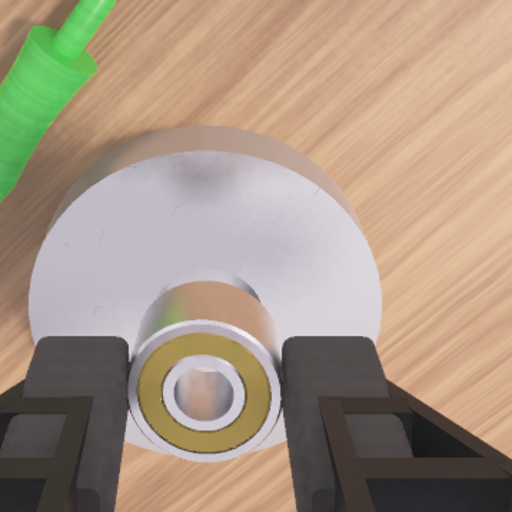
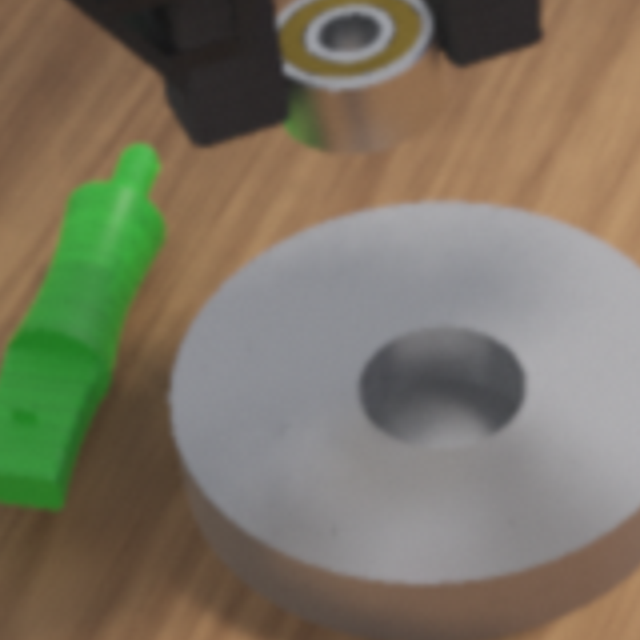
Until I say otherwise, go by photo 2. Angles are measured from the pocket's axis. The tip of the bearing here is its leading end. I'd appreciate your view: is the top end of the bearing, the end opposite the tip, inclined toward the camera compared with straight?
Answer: No

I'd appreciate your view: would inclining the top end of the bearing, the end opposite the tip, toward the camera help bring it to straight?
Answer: Yes

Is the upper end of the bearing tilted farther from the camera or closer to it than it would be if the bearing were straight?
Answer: farther

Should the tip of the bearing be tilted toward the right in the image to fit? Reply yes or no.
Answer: no

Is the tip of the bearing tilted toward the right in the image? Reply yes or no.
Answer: yes

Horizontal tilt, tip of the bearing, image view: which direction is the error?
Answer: Right

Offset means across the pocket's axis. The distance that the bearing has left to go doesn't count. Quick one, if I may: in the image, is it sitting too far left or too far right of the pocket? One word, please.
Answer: left

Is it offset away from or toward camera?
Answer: Away

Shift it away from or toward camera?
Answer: Toward

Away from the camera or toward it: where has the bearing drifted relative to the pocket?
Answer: Away from it
